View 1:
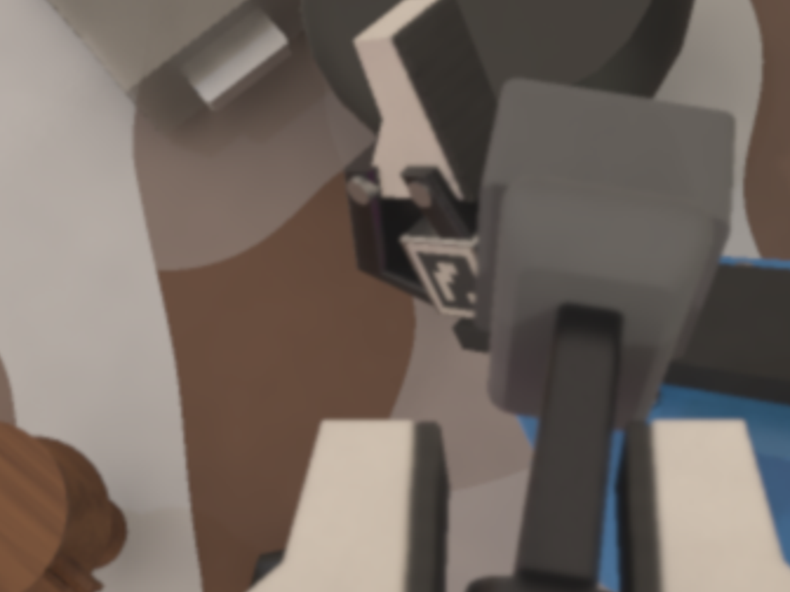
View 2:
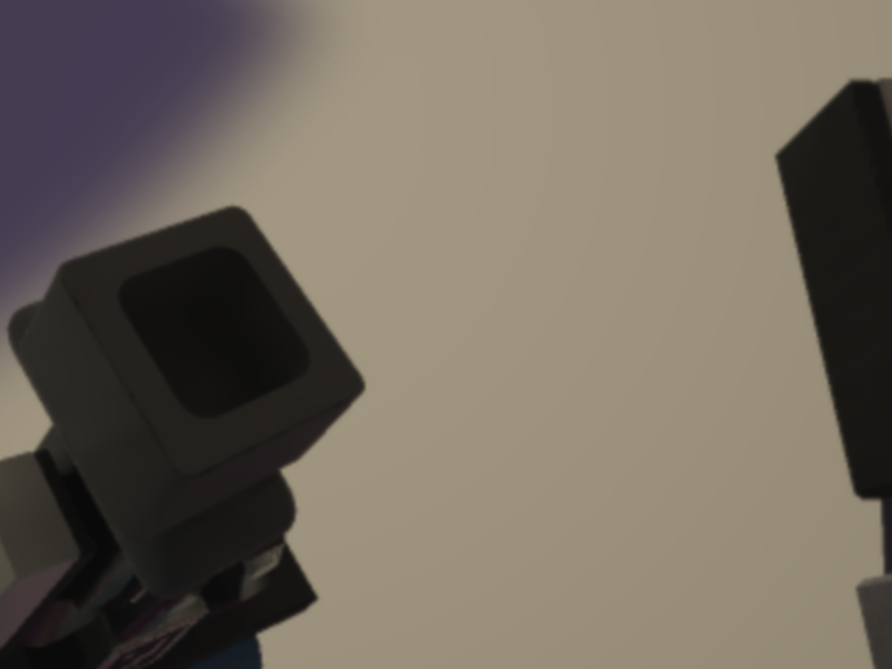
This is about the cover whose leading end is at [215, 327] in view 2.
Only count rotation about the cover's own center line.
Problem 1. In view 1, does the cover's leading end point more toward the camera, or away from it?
Away

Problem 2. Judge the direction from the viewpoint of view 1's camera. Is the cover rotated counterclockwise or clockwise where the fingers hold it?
Clockwise

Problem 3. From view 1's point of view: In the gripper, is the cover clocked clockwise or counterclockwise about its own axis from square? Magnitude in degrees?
Clockwise, 4°
